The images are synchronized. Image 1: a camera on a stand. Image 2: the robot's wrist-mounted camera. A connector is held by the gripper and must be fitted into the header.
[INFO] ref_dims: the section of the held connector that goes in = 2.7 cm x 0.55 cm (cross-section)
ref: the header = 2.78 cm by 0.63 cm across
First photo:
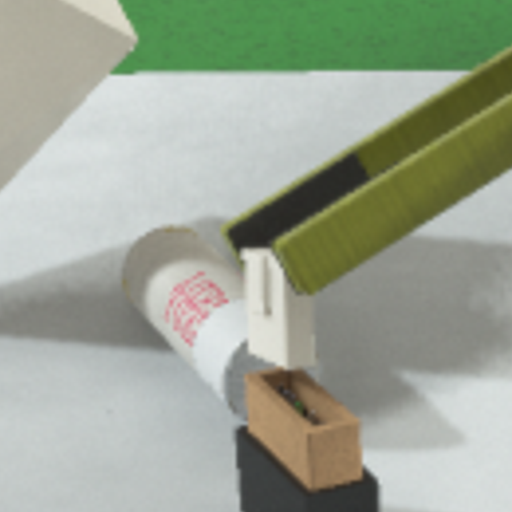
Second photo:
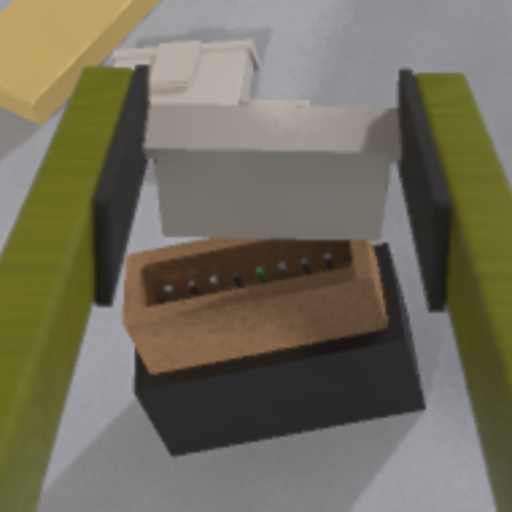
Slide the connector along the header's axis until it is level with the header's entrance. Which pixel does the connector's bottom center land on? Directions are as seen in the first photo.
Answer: (283, 389)
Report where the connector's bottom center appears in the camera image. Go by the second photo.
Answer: (271, 219)
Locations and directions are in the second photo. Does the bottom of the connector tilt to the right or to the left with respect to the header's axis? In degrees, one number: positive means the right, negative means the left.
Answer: -11
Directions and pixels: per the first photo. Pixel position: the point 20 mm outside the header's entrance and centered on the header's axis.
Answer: (294, 296)
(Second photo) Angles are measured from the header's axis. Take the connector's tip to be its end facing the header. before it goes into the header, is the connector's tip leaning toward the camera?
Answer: no
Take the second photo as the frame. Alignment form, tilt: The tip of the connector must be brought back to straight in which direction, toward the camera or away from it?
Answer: The tip must be brought back 11° toward the camera.
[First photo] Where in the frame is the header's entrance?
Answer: (301, 397)
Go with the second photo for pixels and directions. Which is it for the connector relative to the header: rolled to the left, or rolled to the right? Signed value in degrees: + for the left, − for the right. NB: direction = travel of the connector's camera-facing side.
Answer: 5
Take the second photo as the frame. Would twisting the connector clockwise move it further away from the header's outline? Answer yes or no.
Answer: Yes
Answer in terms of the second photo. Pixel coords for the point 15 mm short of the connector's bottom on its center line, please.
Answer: (272, 151)
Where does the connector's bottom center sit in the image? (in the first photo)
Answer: (281, 360)
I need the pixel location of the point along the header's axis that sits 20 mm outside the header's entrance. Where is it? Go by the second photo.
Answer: (202, 165)
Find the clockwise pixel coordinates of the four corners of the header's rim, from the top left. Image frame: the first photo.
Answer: (257, 375), (289, 368), (345, 419), (313, 427)
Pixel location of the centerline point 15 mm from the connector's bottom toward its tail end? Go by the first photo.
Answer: (278, 279)
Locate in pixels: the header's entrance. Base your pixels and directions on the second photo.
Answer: (244, 265)
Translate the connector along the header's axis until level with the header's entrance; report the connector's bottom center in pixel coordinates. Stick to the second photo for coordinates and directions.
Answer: (282, 247)
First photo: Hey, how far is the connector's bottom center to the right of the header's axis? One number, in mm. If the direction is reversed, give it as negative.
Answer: -3
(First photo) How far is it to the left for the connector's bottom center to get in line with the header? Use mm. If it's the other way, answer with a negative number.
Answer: -3
